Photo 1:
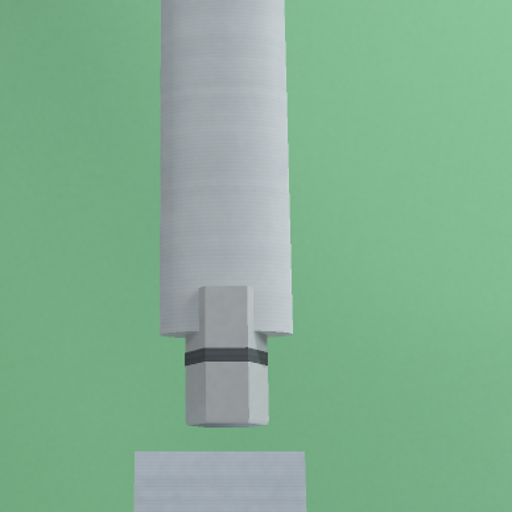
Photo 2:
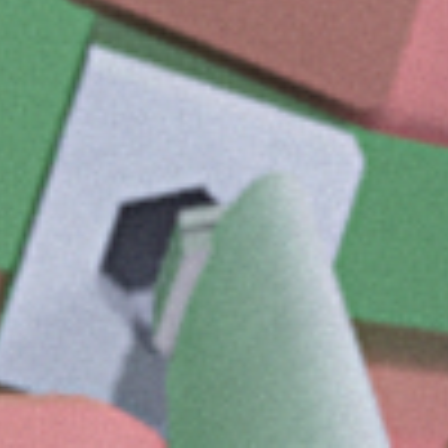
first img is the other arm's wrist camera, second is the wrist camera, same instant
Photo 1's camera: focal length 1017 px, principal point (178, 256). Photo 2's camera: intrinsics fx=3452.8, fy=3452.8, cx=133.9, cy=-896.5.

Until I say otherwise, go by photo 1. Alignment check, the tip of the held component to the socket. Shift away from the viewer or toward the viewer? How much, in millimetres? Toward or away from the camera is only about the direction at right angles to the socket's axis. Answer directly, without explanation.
Away, 2 mm
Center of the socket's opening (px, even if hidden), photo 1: (216, 454)
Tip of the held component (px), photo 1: (227, 425)
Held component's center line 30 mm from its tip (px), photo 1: (222, 23)
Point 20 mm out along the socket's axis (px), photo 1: (214, 181)
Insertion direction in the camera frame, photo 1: [0.00, 0.97, -0.23]
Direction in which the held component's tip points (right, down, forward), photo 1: [0.00, 0.97, -0.23]
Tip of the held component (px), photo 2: (234, 277)
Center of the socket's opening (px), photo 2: (176, 268)
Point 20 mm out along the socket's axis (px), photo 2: (182, 380)
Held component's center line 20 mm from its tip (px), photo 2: (252, 392)
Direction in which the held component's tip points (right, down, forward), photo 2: [0.00, 0.17, 0.99]
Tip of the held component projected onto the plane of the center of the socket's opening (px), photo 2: (233, 268)
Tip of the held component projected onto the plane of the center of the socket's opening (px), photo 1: (227, 453)

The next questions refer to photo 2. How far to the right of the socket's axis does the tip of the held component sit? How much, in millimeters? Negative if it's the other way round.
+2

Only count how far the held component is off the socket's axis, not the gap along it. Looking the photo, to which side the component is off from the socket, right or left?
Right
